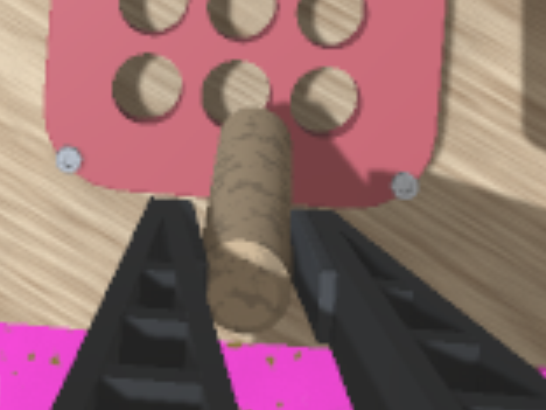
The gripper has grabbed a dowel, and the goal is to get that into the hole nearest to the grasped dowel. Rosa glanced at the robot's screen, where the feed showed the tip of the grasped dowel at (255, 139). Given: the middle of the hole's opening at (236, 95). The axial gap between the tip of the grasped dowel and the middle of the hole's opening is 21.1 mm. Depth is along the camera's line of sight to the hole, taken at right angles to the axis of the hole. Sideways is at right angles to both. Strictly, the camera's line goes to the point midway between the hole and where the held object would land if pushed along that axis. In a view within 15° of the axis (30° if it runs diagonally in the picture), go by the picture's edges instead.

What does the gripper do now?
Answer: Tilt the dowel's rear end 9.9° to the right, pivoting on its tip. Move the dowel 2 mm toward the viewer. Then guide it straight in.
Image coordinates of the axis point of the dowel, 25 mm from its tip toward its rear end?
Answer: (250, 196)
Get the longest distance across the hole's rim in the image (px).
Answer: 72 px
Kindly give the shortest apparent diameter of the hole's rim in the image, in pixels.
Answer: 71 px
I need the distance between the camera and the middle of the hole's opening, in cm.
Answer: 24.3 cm
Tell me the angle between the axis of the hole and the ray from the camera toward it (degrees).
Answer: 16.3°
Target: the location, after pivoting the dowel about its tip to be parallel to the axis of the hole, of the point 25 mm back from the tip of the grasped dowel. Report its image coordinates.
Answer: (278, 189)
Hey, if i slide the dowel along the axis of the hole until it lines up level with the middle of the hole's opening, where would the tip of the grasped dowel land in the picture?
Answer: (239, 105)
